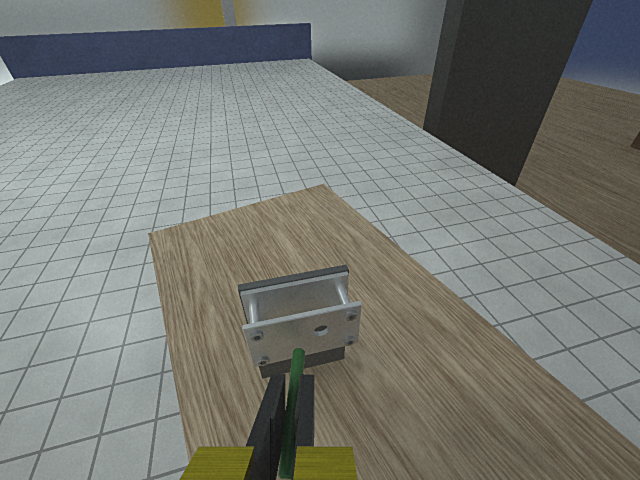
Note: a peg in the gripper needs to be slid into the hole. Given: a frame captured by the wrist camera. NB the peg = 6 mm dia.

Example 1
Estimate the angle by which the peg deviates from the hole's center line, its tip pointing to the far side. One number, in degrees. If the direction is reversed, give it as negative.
-7
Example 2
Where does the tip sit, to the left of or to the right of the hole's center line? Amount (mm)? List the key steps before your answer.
Tip at [299, 349], hole at [321, 330]
Gap along the axis ≈ 4.7 mm
Pushed straight in, it lands at [297, 341]
Its miss has a component of 25.6 px left
Scale that way ≈ 2.03 px/mm
Offset = 25.6 / 2.03 = 12.6 mm
=> 12.6 mm left
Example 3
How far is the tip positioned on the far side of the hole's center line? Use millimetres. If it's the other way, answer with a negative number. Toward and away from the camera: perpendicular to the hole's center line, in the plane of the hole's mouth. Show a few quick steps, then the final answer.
Tip at [299, 349], hole at [321, 330]
Gap along the axis ≈ 4.7 mm
Pushed straight in, it lands at [297, 341]
Its miss has a component of 3.4 px to the far side
Scale that way ≈ 1.17 px/mm
Offset = 3.4 / 1.17 = 2.9 mm
=> 2.9
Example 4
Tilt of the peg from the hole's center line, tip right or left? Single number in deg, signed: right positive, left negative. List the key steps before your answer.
Tip at [299, 349]
30 mm back along its center line: [291, 419]
If it were straight, that would be at [312, 413]
The difference has a component of 22.6 px left
At about 2.46 px/mm, that's 22.6 / 2.46 = 9.2 mm
Its rear end leans asin(9.2 / 30) = 18° that way, so its tip points right
=> 18
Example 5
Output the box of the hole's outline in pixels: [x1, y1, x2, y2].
[313, 325, 329, 336]
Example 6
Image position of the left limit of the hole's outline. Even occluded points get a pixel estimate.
[313, 333]
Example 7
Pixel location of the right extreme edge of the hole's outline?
[329, 328]
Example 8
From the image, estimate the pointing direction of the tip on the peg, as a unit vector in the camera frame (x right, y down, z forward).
[0.06, -0.73, 0.68]
